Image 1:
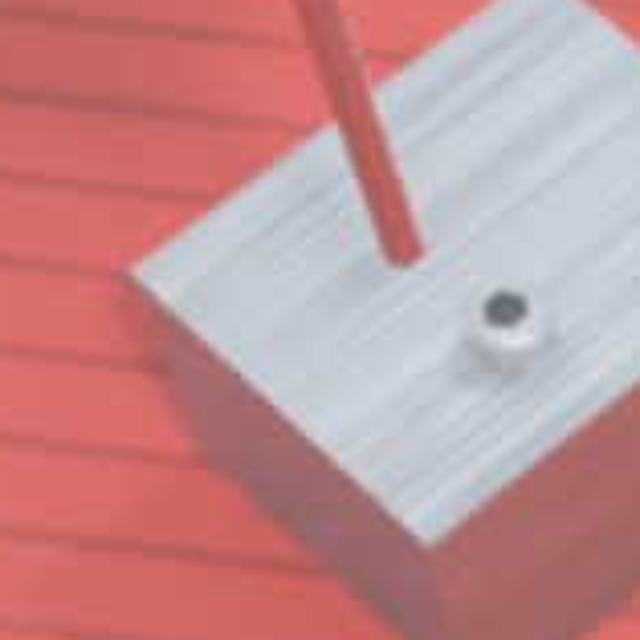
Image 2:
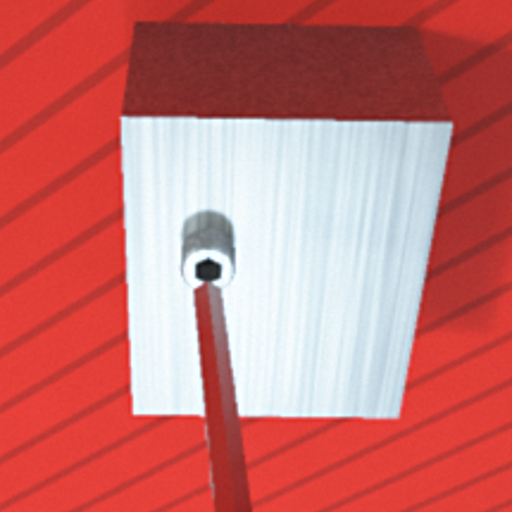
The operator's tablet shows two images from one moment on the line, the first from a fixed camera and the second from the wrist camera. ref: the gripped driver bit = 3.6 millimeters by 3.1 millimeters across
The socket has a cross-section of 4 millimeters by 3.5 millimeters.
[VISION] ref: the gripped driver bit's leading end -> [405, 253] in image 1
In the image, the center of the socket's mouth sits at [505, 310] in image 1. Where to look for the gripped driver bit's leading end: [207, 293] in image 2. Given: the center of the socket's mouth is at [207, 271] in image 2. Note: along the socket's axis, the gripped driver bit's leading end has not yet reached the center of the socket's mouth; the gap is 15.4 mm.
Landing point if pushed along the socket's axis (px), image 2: [207, 219]
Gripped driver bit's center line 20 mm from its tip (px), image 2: [221, 415]

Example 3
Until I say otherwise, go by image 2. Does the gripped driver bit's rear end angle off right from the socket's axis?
Yes

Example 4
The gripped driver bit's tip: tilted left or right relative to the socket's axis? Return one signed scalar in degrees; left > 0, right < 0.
4
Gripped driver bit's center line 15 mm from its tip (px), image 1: [361, 128]
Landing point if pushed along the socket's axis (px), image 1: [438, 364]

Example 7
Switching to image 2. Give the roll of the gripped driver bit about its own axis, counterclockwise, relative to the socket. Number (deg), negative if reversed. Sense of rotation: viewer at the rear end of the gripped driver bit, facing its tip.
1

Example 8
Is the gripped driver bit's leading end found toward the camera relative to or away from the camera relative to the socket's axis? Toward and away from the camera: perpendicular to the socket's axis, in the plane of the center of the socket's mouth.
Toward
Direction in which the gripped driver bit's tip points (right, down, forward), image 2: [-0.07, -0.68, 0.73]
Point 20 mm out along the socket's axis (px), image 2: [207, 373]
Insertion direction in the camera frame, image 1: [0.01, 0.50, 0.87]
